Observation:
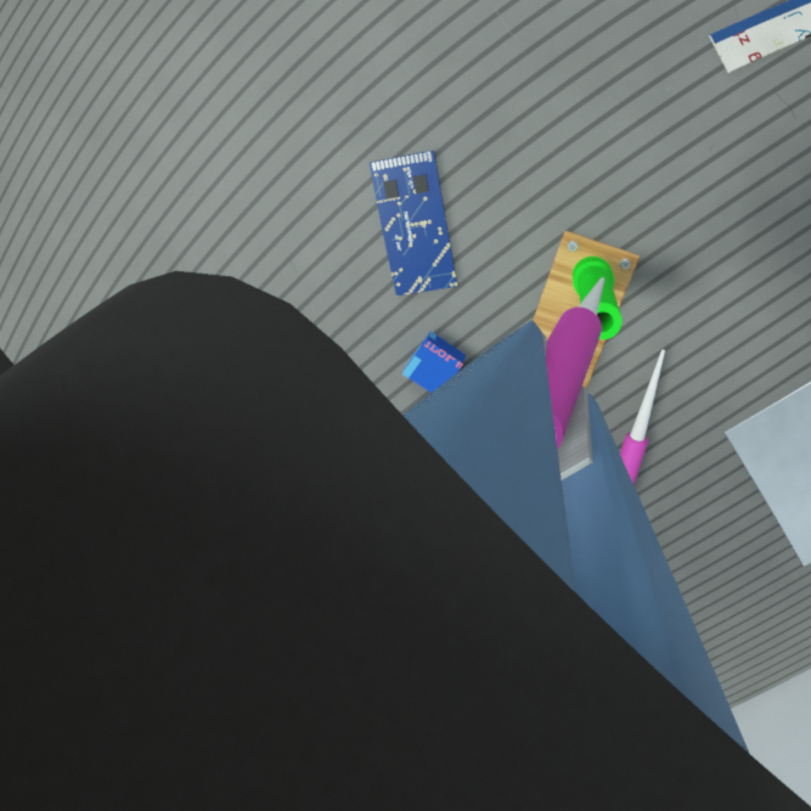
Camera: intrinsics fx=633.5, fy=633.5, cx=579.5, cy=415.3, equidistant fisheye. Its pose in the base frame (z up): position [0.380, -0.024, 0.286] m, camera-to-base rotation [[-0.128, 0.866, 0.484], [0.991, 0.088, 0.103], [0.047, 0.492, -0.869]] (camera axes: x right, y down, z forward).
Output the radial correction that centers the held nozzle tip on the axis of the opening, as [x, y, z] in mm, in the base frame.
[19.5, 3.7, 0.0]
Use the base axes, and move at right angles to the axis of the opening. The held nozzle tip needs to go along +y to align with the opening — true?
yes
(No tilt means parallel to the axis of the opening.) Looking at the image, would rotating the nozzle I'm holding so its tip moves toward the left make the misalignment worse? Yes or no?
No
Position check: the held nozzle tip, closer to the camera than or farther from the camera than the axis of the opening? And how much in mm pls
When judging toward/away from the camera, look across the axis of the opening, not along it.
closer, 19.5 mm
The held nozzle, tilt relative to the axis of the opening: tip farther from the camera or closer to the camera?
farther
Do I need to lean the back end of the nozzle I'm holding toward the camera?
No.
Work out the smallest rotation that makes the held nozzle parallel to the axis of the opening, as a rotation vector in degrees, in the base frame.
[-12, 1, 0]
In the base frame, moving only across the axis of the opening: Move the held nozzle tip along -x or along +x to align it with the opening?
+x
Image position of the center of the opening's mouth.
(602, 322)
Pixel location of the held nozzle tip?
(602, 279)
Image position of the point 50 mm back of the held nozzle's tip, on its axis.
(580, 326)
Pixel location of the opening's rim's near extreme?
(600, 311)
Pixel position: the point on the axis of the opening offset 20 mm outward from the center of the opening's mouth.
(607, 342)
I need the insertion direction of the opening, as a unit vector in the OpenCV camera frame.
[-0.05, -0.49, 0.87]
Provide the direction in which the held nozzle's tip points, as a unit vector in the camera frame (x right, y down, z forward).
[0.15, -0.46, 0.88]
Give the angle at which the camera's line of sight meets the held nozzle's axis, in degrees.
16.5°
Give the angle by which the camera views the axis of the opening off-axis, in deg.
21.6°
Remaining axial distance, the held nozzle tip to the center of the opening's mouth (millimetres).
10.2 mm
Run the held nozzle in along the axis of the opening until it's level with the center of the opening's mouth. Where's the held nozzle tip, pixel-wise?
(600, 271)
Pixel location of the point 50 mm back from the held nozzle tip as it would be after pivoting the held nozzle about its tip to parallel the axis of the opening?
(616, 333)
